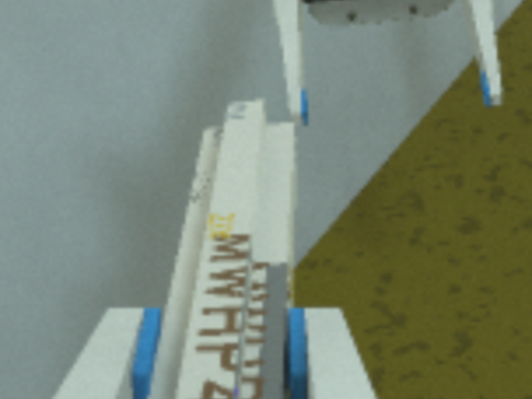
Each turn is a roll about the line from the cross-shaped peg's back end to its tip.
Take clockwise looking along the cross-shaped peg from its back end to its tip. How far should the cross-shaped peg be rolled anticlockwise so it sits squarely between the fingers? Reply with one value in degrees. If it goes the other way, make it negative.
-5.9
